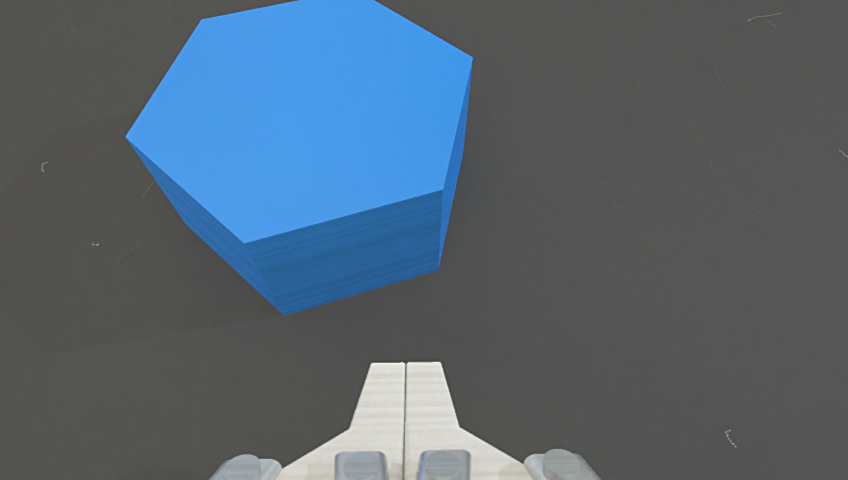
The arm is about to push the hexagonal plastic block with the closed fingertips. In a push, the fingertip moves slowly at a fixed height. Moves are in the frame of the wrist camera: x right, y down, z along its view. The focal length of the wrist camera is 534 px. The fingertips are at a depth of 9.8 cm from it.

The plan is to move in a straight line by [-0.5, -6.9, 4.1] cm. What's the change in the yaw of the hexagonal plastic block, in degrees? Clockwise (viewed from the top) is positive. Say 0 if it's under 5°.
-34
